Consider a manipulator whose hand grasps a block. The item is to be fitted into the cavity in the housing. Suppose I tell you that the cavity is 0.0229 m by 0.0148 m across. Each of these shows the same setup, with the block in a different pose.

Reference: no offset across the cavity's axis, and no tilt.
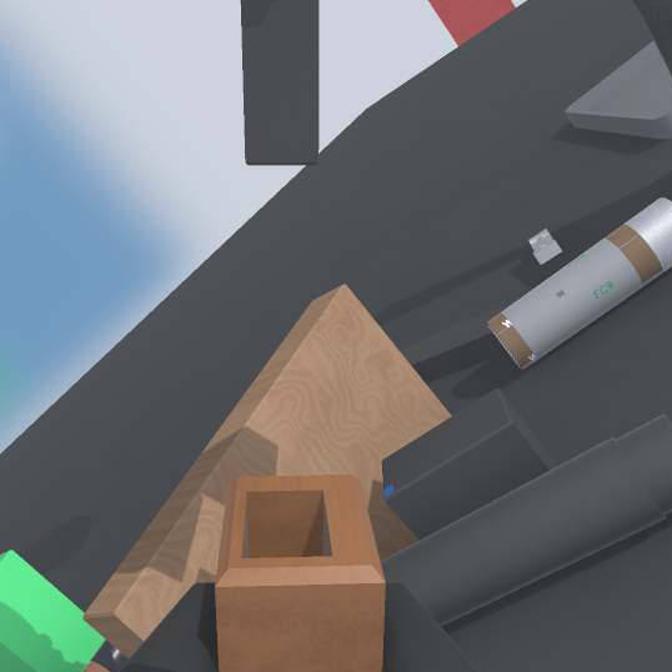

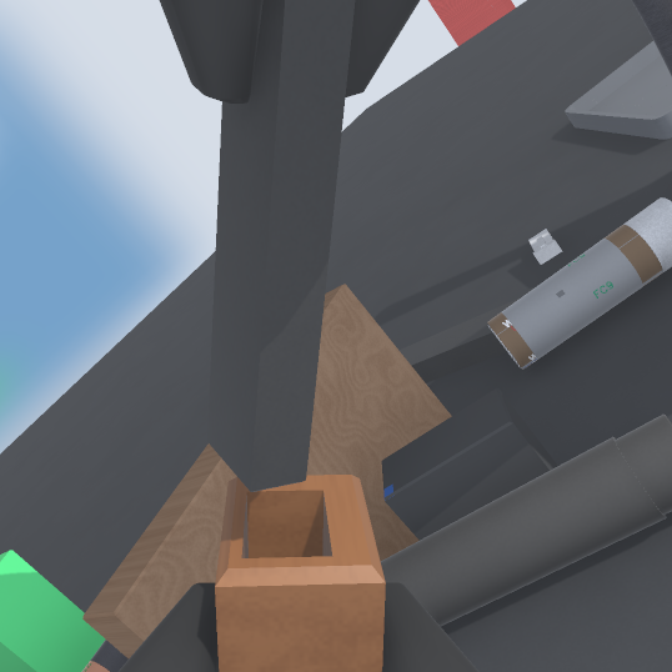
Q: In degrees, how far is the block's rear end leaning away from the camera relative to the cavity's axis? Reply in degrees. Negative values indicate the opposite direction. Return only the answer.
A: -3
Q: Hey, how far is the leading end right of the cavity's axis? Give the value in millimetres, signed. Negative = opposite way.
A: -5.3
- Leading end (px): (254, 462)
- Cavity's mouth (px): (286, 521)
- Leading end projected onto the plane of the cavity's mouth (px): (256, 521)

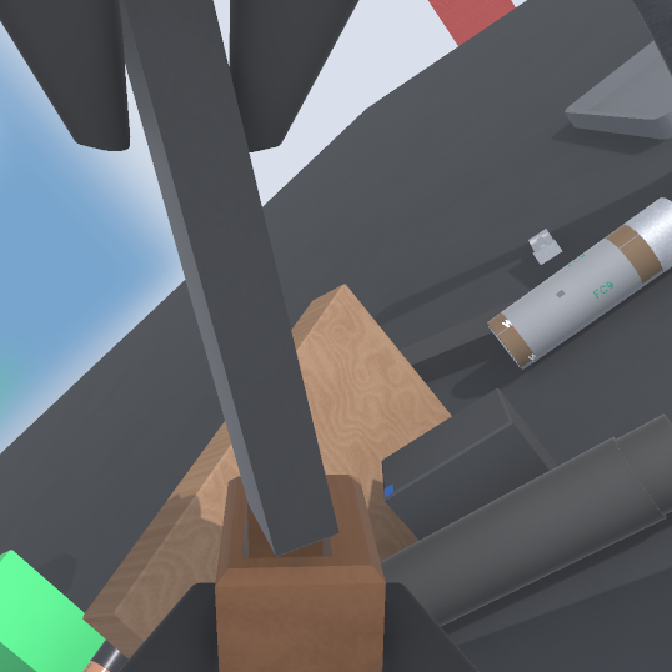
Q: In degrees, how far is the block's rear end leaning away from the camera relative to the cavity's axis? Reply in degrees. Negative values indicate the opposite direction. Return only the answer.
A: 0
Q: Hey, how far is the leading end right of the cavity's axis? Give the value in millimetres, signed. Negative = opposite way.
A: 0.9
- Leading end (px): (291, 519)
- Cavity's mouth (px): (286, 521)
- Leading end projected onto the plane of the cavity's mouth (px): (291, 553)

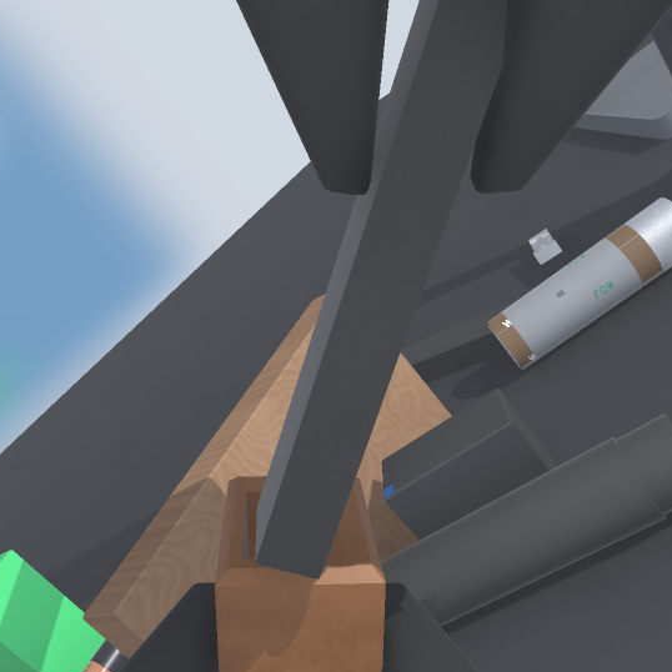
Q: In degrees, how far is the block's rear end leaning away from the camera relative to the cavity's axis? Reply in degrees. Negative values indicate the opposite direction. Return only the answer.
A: 2
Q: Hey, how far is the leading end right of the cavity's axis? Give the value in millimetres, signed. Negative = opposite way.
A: -0.2
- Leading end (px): (285, 542)
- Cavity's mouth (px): (286, 521)
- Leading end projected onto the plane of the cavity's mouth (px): (285, 552)

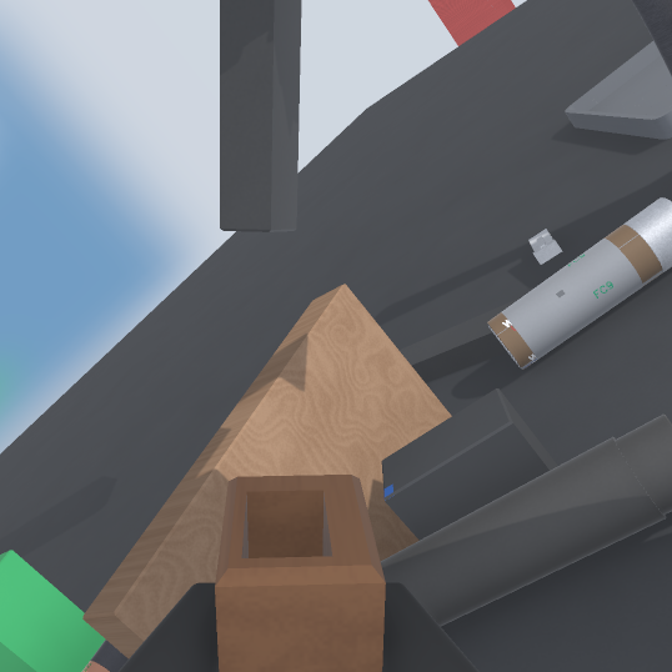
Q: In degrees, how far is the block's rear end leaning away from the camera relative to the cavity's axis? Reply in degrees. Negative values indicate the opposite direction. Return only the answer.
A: 6
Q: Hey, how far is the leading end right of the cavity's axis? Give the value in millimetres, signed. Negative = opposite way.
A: -3.9
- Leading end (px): (260, 230)
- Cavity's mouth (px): (286, 521)
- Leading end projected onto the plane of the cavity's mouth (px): (265, 443)

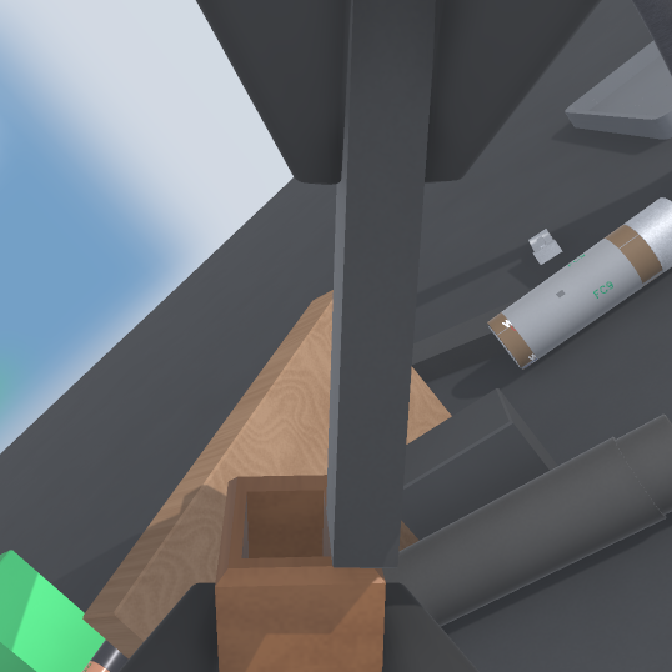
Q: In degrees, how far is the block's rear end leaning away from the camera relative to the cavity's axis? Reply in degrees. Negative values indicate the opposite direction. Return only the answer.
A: 0
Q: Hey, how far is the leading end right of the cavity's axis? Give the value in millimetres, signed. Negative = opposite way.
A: 12.7
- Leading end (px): (359, 538)
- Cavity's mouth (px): (286, 521)
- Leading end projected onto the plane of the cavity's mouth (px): (359, 542)

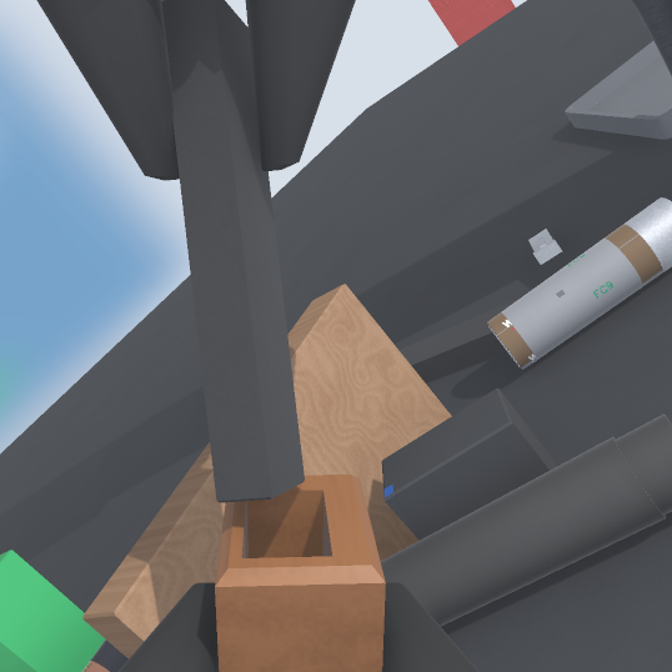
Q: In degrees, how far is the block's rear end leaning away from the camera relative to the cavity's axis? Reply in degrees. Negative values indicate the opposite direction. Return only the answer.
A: 20
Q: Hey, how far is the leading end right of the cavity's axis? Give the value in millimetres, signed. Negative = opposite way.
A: -4.0
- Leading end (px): (263, 492)
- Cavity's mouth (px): (286, 521)
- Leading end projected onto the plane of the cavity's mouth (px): (263, 510)

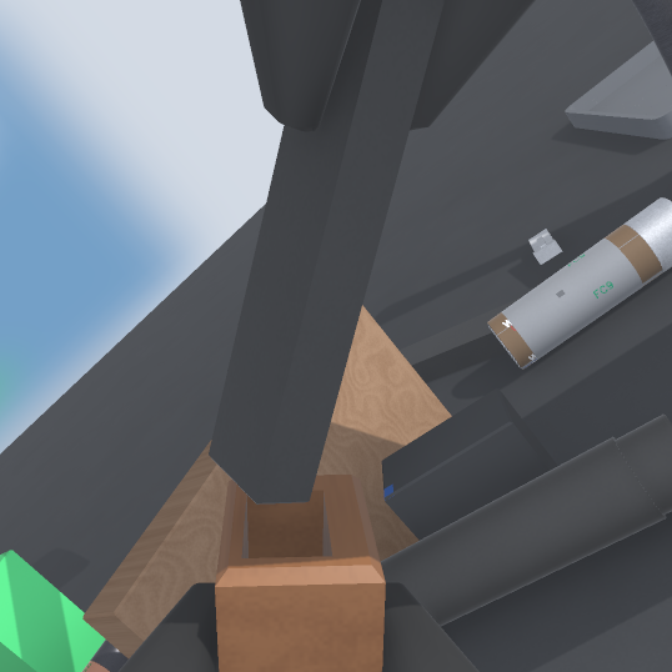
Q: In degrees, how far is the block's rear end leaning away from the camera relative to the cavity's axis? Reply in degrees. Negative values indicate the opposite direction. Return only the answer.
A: 4
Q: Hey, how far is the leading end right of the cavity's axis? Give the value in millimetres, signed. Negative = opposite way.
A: -5.0
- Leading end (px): (256, 479)
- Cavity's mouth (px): (286, 521)
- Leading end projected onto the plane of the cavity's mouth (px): (257, 527)
